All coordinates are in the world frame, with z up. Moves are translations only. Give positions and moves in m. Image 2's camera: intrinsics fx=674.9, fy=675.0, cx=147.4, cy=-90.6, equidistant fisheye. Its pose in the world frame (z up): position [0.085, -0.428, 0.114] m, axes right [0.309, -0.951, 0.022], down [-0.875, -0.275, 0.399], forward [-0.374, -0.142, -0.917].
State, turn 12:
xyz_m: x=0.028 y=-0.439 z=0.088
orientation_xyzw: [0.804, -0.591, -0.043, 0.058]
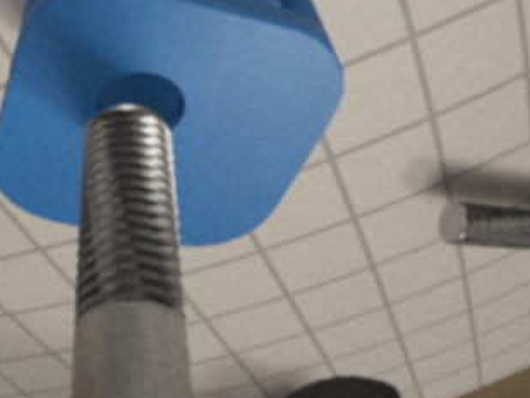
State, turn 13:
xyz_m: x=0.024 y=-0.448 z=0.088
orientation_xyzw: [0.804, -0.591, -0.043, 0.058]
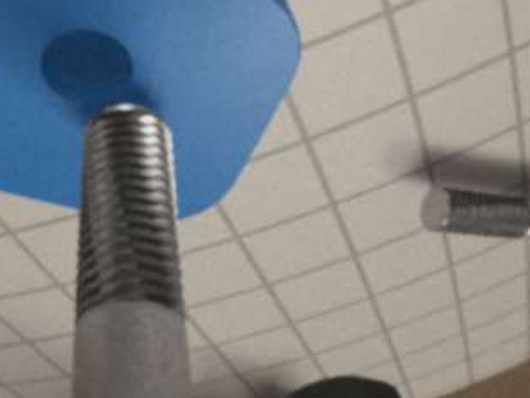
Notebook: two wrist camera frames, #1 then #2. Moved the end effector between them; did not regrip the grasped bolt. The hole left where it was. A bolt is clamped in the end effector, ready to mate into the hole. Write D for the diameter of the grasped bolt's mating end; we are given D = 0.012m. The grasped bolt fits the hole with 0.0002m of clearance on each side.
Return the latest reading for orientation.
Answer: [0.804, -0.591, -0.043, 0.058]
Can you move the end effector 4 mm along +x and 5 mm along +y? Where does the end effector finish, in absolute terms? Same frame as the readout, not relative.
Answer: x=0.028 y=-0.443 z=0.088
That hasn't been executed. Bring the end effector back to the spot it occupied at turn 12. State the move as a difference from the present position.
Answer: x=0.004 y=0.009 z=0.000
